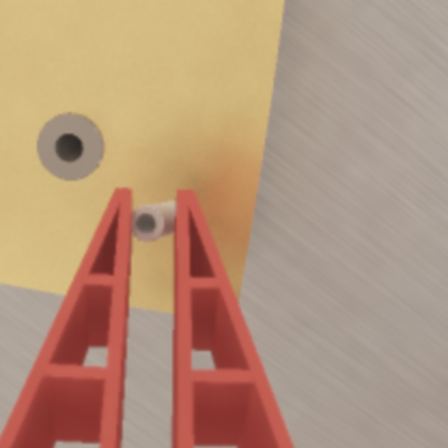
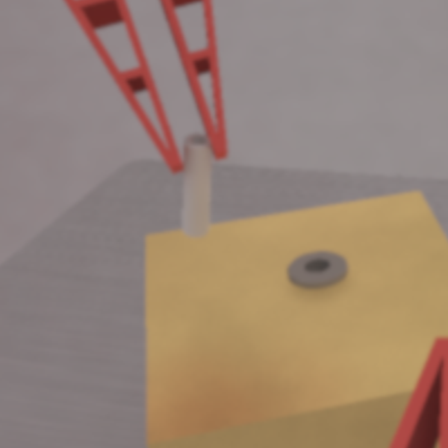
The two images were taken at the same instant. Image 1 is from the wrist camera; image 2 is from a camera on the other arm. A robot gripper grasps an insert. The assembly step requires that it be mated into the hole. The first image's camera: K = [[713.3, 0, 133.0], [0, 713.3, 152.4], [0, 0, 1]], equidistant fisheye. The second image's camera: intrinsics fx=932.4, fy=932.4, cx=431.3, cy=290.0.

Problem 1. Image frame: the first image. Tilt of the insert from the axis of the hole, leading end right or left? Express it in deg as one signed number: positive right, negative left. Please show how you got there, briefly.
Leading end at [183, 215]
20 mm back along its center line: [158, 220]
If it were straight, that would be at [175, 240]
The difference has a component of 17.2 px left
At about 5.0 px/mm, that's 17.2 / 5.0 = 3.4 mm
Its back end leans asin(3.4 / 20) = 10° that way, so its leading end points right
Final answer: 10

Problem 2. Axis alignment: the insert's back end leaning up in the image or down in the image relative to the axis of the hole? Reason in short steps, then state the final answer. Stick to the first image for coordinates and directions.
Leading end at [183, 215]
20 mm back along its center line: [158, 220]
If it were straight, that would be at [175, 240]
The difference has a component of 18.1 px up in the image
At about 4.82 px/mm, that's 18.1 / 4.82 = 3.8 mm
Its back end leans asin(3.8 / 20) = 11° that way, so its leading end points down in the image
Final answer: Up

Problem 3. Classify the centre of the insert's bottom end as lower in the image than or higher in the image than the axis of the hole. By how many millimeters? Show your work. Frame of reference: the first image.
Leading end at [183, 215], hole at [69, 147]
Gap along the axis ≈ 12.5 mm
Pushed straight in, it lands at [187, 202]
Its miss has a component of 50.7 px down in the image
Scale that way ≈ 4.02 px/mm
Offset = 50.7 / 4.02 = 12.6 mm
Final answer: 12.6 mm lower

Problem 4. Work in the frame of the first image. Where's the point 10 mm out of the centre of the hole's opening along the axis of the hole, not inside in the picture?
[58, 154]

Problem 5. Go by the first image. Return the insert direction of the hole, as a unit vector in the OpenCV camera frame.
[0.15, -0.17, 0.97]

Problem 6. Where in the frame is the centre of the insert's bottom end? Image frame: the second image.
[195, 229]

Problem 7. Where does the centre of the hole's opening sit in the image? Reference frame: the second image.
[317, 265]

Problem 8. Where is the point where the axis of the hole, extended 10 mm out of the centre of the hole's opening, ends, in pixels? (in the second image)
[313, 234]

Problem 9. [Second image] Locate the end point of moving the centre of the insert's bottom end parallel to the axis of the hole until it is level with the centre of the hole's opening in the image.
[204, 268]

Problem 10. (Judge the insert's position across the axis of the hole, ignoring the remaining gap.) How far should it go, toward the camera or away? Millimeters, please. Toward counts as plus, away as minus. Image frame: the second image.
+8.6 mm

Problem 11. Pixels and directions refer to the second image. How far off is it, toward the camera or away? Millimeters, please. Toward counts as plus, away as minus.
-8.6 mm
